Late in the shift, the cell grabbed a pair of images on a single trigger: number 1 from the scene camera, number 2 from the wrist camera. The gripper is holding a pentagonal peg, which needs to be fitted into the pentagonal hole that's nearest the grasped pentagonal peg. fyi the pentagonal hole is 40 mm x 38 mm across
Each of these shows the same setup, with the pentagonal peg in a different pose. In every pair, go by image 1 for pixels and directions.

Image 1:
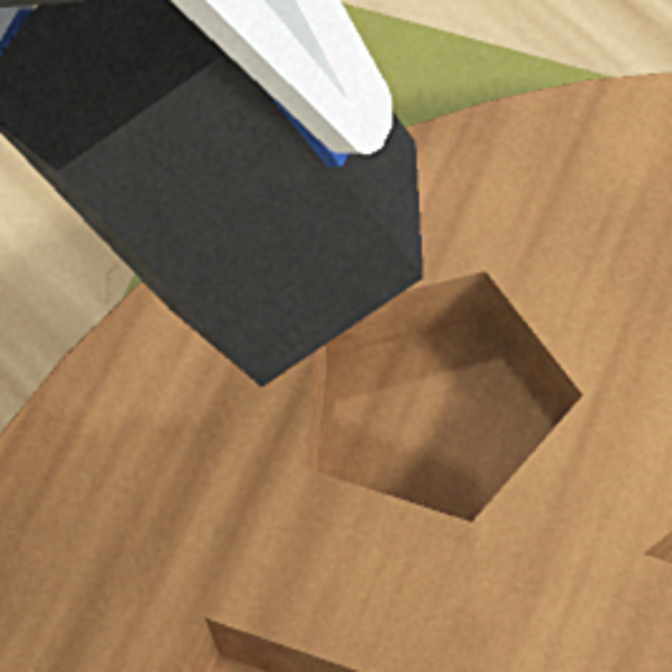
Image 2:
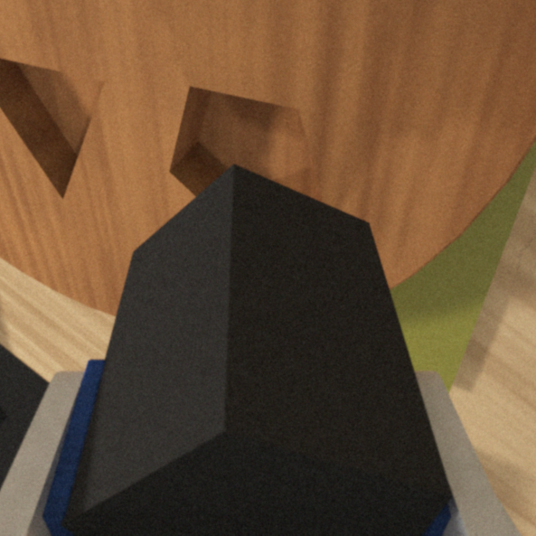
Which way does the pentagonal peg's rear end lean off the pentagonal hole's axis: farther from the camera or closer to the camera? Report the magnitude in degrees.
farther, 13 degrees
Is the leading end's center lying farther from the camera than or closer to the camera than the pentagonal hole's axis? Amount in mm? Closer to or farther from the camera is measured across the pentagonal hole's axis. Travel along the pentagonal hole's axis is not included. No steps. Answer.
farther, 7.9 mm
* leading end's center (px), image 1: (305, 254)
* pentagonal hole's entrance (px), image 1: (432, 391)

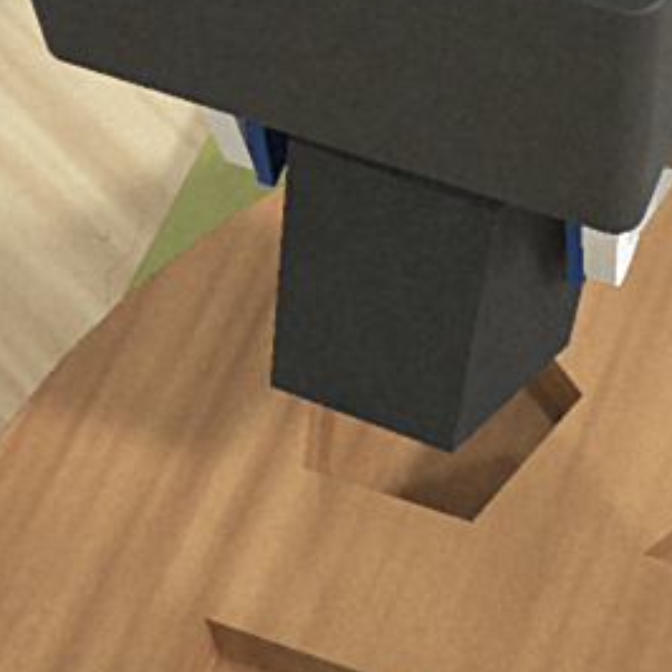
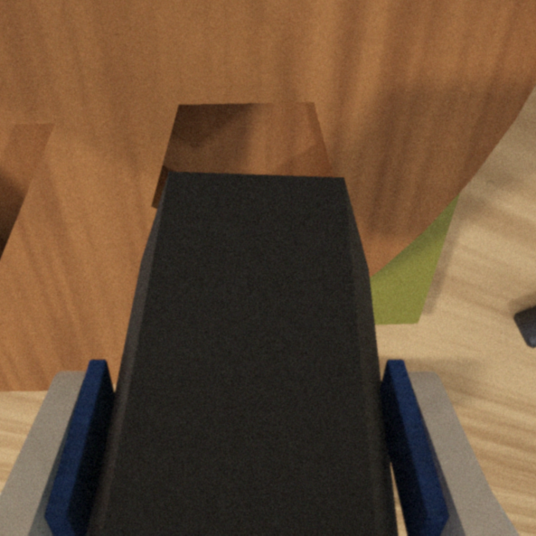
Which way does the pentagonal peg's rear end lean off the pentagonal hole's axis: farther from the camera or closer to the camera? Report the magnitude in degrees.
farther, 9 degrees
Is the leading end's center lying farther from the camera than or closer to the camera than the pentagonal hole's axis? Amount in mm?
closer, 3.0 mm
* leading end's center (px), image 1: (409, 327)
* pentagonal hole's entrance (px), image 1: (432, 391)
